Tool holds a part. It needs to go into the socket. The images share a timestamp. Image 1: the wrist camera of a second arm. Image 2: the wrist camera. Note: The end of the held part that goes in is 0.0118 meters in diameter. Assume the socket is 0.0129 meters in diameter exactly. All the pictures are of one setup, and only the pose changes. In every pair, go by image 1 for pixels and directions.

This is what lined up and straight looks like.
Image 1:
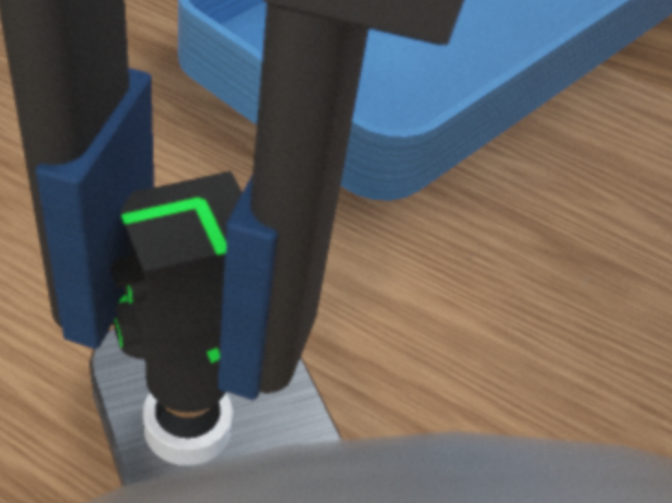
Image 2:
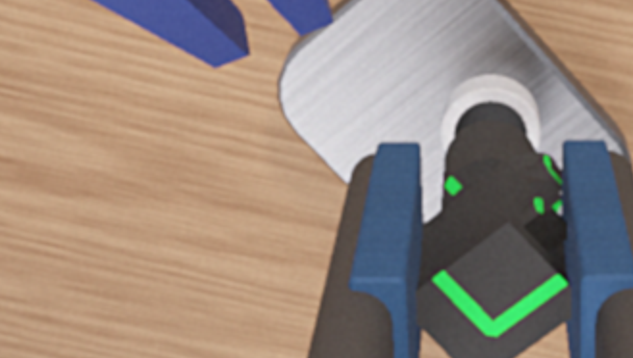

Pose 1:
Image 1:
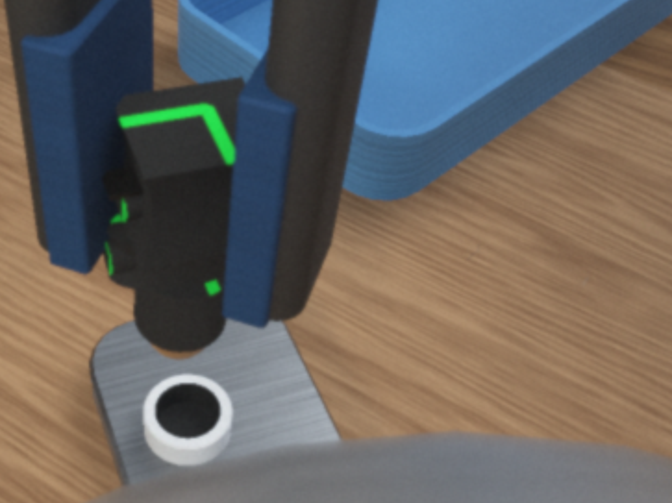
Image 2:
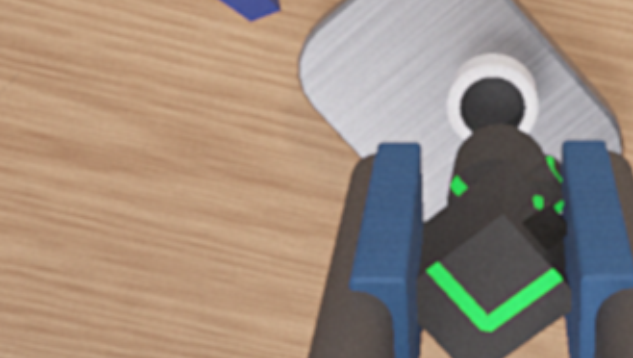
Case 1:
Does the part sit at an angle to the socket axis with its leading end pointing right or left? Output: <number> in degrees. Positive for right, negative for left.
-3
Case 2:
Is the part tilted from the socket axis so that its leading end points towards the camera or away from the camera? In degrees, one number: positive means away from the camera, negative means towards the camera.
1
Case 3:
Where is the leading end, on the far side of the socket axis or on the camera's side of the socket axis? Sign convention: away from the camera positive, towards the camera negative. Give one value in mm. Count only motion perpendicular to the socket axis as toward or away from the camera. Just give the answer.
-0.4
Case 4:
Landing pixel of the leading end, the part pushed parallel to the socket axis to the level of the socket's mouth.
(178, 411)

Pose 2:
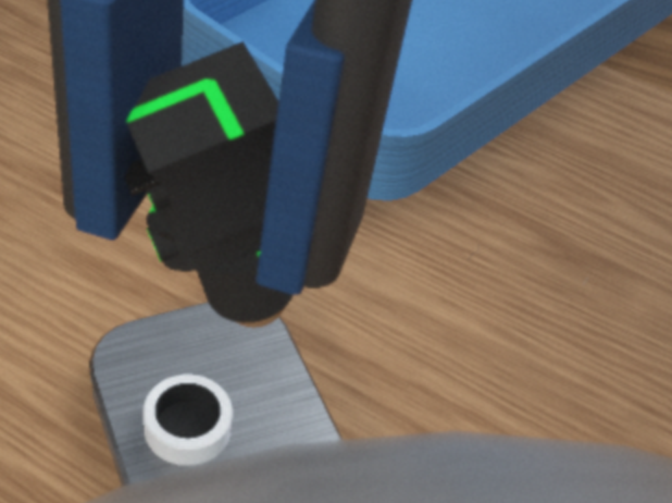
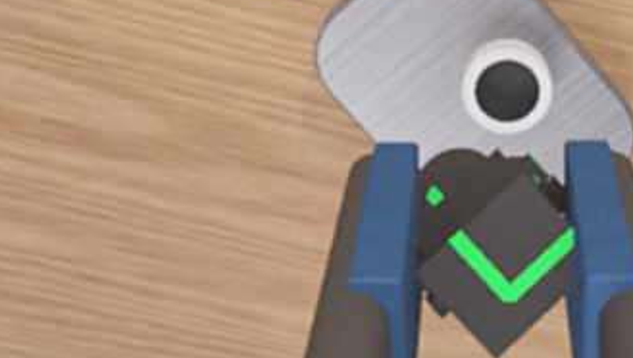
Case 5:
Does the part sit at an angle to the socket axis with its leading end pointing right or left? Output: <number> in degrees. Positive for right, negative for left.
13
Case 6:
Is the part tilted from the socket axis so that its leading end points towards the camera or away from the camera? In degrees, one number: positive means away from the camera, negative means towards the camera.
6
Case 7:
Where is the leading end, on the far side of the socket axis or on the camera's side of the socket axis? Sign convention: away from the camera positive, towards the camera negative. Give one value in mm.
4.4
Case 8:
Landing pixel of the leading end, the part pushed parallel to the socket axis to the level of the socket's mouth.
(247, 395)
